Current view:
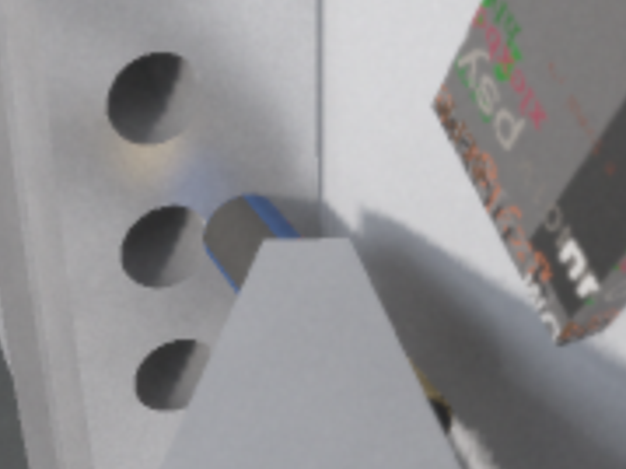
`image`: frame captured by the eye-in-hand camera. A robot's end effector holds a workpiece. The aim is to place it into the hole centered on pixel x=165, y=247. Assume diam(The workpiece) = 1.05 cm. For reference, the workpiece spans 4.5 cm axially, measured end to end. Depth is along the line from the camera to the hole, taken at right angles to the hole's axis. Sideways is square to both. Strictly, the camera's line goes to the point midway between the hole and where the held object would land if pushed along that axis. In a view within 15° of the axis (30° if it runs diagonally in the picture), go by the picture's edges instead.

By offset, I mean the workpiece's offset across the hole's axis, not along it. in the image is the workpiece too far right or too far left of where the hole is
too far right
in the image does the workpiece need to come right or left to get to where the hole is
left
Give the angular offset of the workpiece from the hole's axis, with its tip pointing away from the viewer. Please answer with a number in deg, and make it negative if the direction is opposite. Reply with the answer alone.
0
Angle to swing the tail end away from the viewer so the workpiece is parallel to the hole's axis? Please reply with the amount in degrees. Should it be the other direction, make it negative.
0
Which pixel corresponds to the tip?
x=240, y=229
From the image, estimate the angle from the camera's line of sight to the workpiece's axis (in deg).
38
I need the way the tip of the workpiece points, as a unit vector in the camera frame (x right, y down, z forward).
[-0.43, -0.37, 0.83]
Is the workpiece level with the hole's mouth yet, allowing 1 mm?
Yes
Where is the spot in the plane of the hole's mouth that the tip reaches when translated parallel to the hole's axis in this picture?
x=240, y=228
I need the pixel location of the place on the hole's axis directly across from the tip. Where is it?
x=166, y=248
